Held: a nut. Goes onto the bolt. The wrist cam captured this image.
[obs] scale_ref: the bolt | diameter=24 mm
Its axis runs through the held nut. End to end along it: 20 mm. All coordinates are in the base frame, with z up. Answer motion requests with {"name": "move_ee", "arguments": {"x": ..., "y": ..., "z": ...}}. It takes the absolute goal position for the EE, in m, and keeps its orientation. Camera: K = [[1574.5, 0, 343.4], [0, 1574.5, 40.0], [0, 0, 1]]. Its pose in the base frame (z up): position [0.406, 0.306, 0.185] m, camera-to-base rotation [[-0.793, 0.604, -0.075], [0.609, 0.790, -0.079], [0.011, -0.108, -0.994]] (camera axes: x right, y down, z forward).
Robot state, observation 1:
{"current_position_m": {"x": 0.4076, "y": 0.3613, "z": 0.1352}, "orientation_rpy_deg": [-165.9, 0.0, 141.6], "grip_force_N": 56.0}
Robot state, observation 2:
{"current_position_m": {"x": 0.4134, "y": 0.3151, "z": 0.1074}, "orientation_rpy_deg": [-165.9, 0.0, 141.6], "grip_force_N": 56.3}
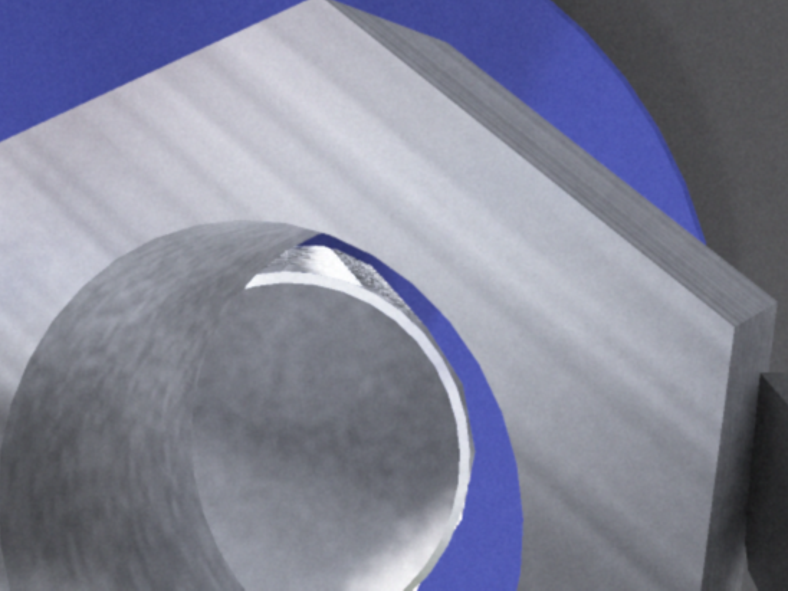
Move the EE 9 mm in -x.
{"name": "move_ee", "arguments": {"x": 0.4044, "y": 0.3151, "z": 0.1074}}
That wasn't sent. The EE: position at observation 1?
{"x": 0.4076, "y": 0.3613, "z": 0.1352}
